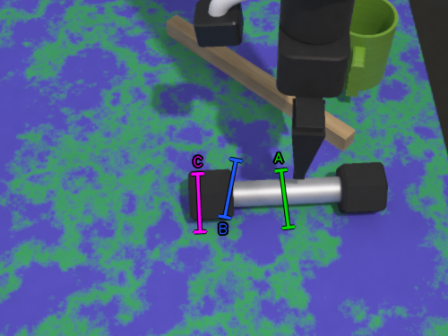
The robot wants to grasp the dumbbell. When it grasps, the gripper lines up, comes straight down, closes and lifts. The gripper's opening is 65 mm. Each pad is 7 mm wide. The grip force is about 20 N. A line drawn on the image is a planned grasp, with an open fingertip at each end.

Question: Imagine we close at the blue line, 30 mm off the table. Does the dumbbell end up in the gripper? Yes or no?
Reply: No
